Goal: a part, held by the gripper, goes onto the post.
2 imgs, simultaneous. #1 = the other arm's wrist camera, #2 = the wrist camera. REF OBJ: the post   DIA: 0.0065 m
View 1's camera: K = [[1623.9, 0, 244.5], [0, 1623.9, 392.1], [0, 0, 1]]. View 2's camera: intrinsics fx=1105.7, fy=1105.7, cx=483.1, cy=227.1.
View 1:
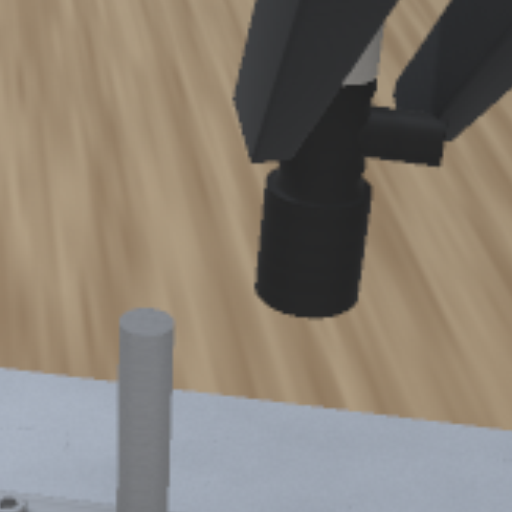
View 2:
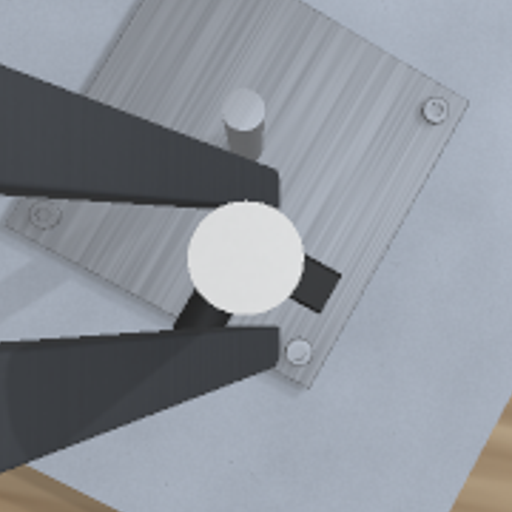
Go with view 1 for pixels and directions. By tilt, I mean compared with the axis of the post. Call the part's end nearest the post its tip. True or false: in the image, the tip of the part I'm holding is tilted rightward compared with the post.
False
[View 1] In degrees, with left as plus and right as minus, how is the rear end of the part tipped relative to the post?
-2°
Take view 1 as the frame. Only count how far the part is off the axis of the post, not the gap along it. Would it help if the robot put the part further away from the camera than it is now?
No
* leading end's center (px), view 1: (306, 294)
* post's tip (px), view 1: (146, 321)
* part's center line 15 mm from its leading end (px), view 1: (319, 180)
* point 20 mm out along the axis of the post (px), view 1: (150, 165)
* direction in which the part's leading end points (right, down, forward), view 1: [-0.09, 0.85, 0.52]
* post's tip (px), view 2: (243, 109)
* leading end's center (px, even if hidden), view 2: (244, 244)
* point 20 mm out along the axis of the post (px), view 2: (242, 88)
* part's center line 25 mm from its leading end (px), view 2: (245, 247)
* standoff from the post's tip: 0.4 mm
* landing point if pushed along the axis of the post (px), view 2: (244, 244)
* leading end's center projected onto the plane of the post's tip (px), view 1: (305, 296)
